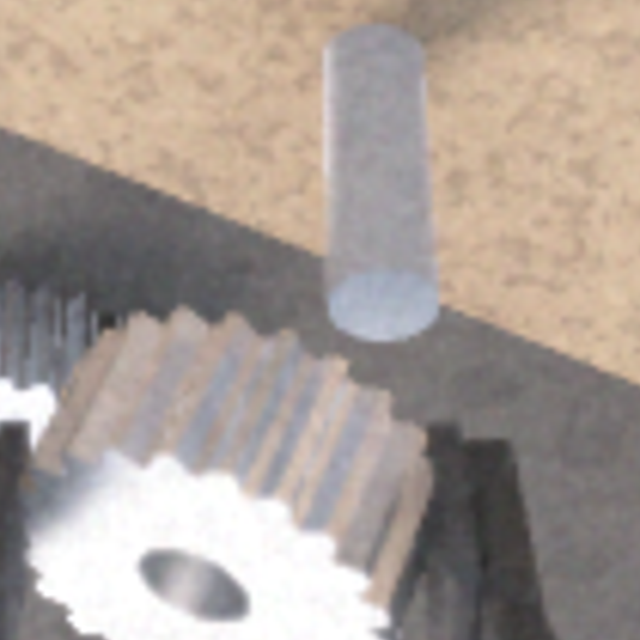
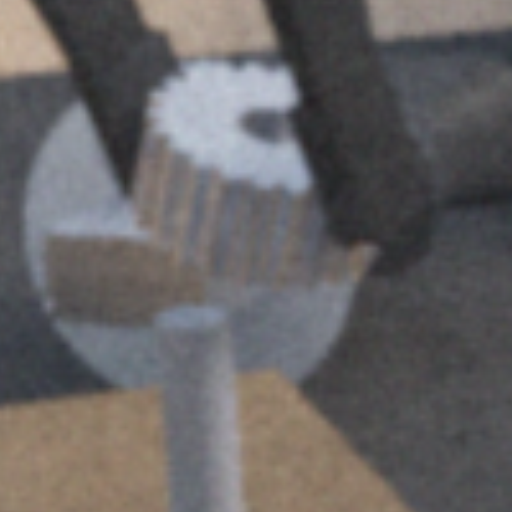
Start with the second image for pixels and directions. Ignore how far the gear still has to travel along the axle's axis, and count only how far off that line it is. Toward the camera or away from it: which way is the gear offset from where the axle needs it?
Toward
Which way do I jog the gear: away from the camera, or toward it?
away
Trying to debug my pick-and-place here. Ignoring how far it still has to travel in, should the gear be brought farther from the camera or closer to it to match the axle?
Farther
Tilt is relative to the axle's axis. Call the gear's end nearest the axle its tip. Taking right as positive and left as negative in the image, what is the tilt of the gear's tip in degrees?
-13.8°
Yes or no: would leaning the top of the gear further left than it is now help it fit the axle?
yes
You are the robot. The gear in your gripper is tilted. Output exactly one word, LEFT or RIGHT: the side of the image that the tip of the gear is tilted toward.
LEFT
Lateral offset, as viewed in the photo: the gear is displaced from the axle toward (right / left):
Right
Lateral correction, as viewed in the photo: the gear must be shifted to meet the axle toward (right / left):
Left
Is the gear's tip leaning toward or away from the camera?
It's leaning away from the camera.
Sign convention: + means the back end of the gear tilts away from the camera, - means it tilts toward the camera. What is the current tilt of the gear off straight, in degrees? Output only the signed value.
-15.5
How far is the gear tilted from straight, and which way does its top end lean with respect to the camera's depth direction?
15.5 degrees, top end toward the camera
